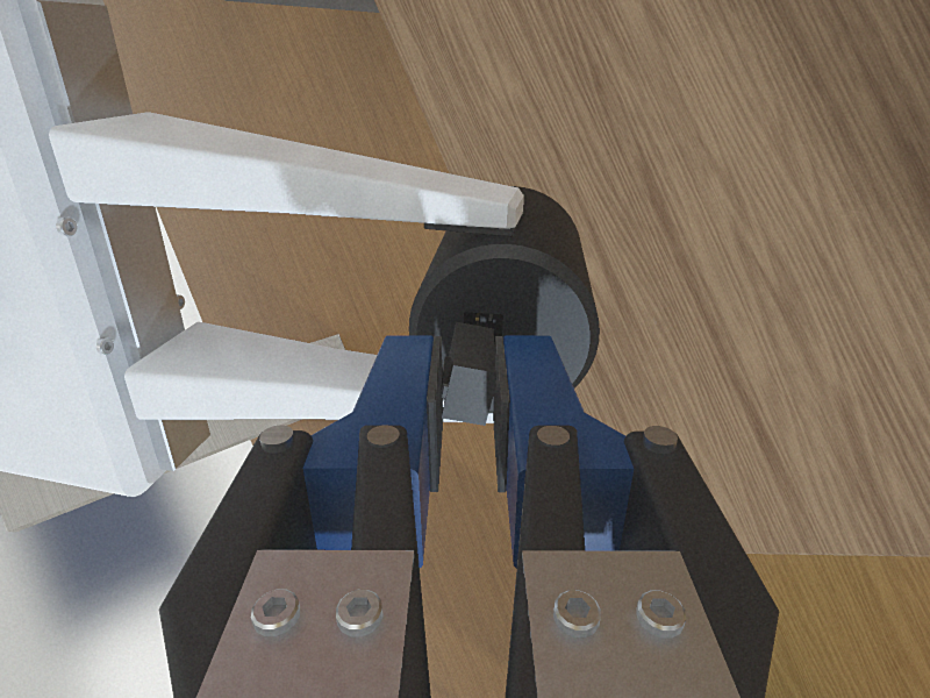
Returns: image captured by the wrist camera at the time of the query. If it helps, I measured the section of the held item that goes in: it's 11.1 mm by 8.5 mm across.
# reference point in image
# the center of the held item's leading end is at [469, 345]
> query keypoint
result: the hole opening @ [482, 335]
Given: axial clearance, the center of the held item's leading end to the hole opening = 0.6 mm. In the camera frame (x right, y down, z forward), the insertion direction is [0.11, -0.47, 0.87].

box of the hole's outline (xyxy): [463, 312, 503, 359]
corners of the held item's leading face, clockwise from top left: [456, 321], [493, 328], [482, 369], [446, 363]
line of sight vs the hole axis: 27°
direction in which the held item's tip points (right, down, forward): [0.01, -0.48, 0.88]
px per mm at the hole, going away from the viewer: 3.9
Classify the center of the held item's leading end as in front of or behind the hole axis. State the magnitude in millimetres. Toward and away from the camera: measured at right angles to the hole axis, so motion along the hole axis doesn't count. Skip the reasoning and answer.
behind, 2.8 mm
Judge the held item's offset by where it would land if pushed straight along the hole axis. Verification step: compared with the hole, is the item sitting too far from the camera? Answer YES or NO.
YES
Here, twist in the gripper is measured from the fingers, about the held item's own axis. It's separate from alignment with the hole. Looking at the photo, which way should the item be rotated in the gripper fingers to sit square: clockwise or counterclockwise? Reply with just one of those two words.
counterclockwise
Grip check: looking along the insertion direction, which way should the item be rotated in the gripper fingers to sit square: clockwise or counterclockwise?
Counterclockwise
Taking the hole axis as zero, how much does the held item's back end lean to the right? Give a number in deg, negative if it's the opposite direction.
6
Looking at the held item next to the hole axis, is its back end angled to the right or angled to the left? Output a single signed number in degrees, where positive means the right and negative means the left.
6
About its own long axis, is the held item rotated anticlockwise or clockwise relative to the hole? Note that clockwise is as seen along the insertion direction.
clockwise
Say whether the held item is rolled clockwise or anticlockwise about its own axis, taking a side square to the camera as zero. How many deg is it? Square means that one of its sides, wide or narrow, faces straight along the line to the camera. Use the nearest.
clockwise, 12°
